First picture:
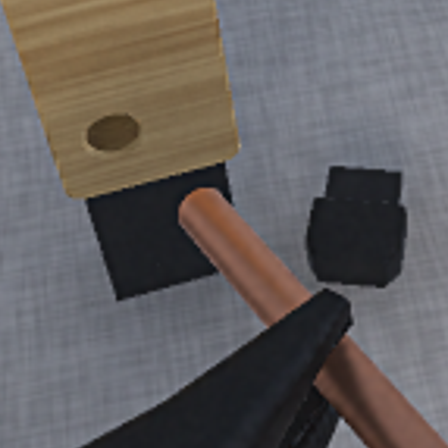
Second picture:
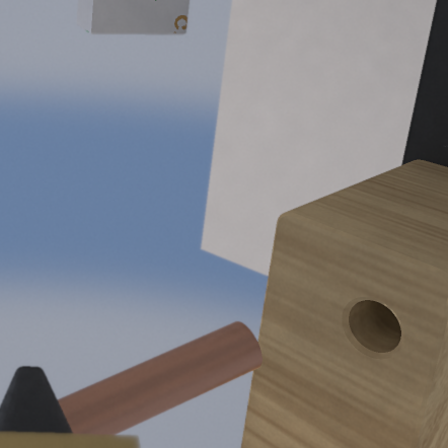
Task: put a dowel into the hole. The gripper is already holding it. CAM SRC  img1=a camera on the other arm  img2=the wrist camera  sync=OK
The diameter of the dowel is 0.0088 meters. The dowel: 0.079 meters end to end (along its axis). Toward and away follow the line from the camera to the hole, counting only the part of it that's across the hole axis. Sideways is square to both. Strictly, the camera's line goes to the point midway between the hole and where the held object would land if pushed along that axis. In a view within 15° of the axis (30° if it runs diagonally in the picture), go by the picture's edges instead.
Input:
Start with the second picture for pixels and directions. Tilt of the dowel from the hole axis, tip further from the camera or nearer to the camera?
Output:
nearer
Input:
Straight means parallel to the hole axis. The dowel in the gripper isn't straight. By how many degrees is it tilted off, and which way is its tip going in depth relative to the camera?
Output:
20°, tip toward the camera
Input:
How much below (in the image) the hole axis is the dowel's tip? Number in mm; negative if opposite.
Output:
-9
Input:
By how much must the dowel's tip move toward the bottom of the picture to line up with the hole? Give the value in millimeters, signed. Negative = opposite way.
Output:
+9
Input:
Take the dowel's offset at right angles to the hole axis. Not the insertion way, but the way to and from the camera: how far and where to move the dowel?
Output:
8 mm closer to the camera
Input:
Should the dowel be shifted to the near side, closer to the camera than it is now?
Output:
Yes
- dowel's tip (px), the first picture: (200, 209)
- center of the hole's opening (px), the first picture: (114, 136)
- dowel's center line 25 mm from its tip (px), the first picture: (269, 288)
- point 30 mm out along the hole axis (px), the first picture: (144, 263)
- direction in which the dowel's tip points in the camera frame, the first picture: [-0.52, -0.42, 0.75]
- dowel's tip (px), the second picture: (246, 344)
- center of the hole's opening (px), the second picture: (371, 327)
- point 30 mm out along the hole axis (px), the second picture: (280, 387)
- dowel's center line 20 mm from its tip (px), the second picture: (150, 388)
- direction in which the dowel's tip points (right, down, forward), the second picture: [0.90, -0.29, 0.32]
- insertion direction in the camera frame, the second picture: [0.76, -0.17, 0.62]
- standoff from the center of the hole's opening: 23 mm
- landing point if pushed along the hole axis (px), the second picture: (314, 306)
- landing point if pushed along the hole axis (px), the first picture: (174, 117)
